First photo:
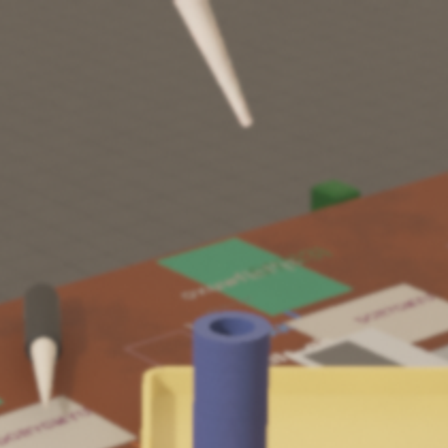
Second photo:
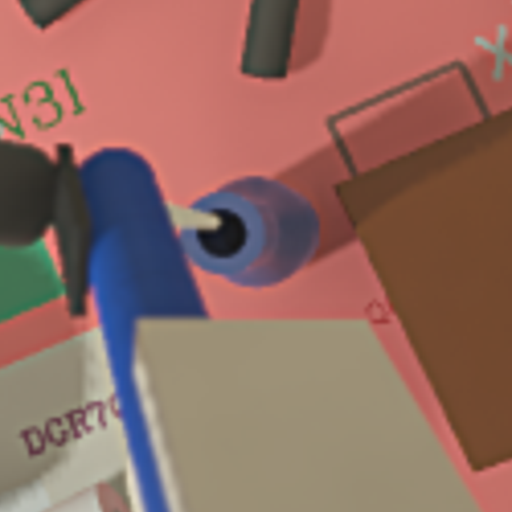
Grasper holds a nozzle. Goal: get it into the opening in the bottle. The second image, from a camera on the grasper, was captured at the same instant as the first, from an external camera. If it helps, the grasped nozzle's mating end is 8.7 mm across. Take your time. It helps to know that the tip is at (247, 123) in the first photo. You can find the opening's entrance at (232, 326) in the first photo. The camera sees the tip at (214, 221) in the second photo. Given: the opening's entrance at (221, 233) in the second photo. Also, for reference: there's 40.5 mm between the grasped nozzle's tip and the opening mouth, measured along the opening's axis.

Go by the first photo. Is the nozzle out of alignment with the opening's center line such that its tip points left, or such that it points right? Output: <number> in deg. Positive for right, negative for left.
25
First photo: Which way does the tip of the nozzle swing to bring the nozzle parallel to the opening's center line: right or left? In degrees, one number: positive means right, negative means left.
-25
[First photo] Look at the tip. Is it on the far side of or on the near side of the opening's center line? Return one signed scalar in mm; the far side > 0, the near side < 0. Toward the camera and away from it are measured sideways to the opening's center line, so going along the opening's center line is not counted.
2.6
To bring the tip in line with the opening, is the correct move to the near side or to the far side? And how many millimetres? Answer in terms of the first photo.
Near side, 2.6 mm
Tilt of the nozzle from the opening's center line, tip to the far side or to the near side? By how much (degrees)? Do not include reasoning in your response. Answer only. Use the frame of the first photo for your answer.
Far side, 2°
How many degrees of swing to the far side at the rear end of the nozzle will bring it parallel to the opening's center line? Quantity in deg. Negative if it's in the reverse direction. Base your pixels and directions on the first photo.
2
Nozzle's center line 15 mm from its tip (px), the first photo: (215, 52)
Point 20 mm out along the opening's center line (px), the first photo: (233, 230)
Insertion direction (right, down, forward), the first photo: [0.01, 0.85, 0.52]
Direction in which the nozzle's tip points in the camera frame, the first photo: [0.43, 0.77, 0.47]
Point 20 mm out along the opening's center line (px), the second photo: (210, 234)
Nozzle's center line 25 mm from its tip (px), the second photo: (123, 209)
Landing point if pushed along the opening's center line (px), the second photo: (237, 222)
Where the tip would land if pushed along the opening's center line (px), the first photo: (243, 321)
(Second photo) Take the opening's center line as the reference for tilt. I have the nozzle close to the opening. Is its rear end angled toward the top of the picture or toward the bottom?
Top
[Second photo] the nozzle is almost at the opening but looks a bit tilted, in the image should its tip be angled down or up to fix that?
its tip should be angled up.
